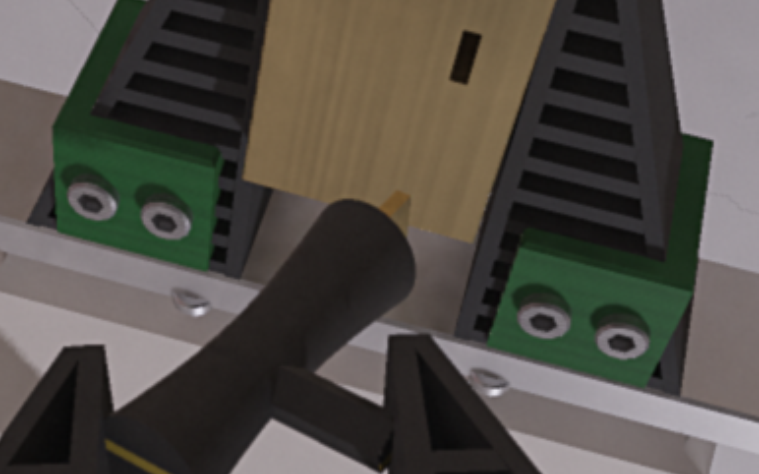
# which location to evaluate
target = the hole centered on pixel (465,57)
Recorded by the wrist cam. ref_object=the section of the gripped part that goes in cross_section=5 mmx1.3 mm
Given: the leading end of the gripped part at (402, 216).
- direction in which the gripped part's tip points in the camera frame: [0.57, -0.59, 0.56]
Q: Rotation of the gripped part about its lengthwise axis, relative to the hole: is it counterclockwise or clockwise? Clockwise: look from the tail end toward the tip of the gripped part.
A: counterclockwise
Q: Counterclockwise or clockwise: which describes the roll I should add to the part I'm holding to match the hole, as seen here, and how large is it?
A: Clockwise, 8°.
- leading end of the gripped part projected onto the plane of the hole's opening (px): (435, 106)
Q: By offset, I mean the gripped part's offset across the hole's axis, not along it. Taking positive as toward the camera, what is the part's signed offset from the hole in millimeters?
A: -5.7 mm
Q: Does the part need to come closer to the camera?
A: Yes.
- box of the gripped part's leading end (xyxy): [393, 188, 412, 242]
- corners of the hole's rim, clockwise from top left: (463, 29), (482, 34), (467, 85), (448, 80)
